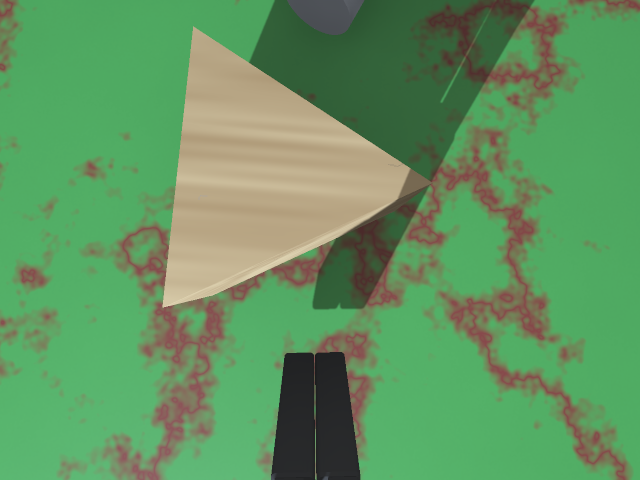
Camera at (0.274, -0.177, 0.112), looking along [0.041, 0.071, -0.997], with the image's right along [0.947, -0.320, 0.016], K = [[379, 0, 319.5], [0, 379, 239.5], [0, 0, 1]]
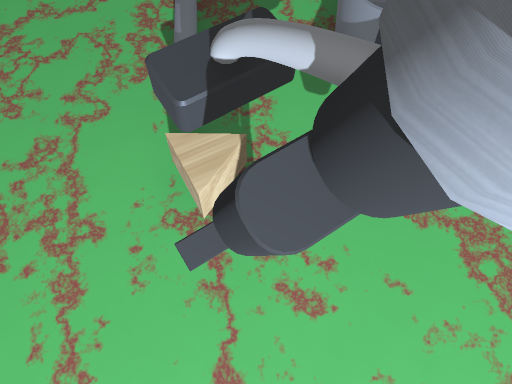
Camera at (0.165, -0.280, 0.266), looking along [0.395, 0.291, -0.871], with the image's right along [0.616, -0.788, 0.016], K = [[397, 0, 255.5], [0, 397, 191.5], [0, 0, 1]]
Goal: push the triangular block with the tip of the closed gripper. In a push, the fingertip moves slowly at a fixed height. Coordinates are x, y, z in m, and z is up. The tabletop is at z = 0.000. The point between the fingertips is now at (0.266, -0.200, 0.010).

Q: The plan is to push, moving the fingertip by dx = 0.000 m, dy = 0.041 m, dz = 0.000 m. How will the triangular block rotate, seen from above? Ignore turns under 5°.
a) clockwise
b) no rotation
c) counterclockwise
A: a
